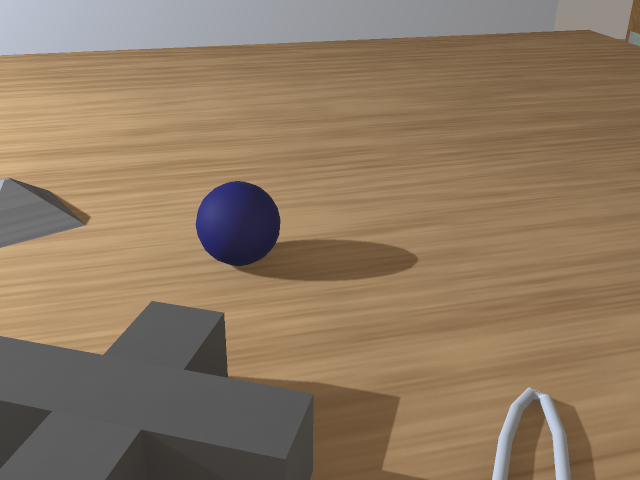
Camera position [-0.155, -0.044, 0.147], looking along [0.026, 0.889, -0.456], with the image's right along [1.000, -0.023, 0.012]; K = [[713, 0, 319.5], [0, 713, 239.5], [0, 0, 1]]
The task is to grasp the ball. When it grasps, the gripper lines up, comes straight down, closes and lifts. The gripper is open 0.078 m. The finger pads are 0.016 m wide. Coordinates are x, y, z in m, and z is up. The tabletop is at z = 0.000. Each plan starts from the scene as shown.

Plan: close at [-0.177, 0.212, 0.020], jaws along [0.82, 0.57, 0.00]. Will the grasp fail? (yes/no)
no

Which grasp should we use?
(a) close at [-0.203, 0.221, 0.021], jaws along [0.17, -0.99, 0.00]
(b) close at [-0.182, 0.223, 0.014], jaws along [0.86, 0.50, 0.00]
(b)

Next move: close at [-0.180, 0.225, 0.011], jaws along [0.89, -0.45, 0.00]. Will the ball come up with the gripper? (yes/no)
yes
